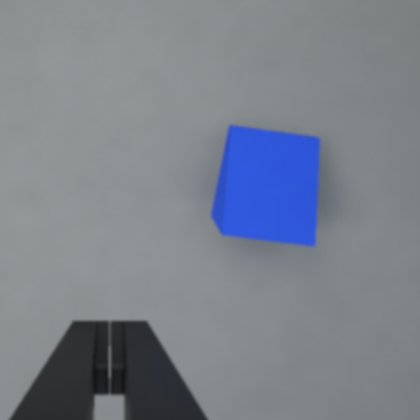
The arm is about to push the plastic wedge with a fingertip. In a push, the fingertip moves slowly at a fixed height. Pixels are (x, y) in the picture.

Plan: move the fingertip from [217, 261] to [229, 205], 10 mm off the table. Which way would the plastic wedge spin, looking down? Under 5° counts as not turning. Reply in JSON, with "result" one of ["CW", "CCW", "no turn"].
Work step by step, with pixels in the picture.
In the picture, it goes mostly up.
The center of mass is at [265, 194].
The push's line passes left of the center of mass.
Pushing up, left of the center of mass, turns it clockwise.
Answer: {"result": "CW"}
